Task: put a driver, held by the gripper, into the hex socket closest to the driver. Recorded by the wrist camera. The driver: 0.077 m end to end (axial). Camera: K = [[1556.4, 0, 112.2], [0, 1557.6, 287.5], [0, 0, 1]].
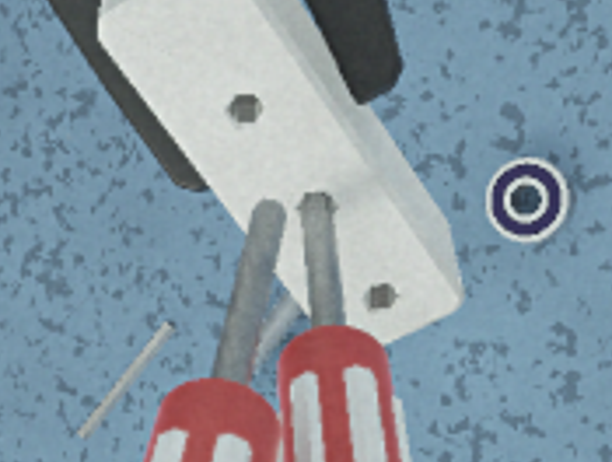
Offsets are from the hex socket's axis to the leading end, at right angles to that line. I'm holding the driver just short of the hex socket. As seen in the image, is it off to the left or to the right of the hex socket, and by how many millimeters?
To the right, 2 mm
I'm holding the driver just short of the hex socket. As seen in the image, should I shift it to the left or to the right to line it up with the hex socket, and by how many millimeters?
To the left, 2 mm
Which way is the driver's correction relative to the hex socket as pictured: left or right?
Left
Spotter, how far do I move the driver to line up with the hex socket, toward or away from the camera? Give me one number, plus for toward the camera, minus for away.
+5 mm
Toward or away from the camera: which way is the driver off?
Away from the camera
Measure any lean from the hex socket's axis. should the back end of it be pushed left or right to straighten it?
right
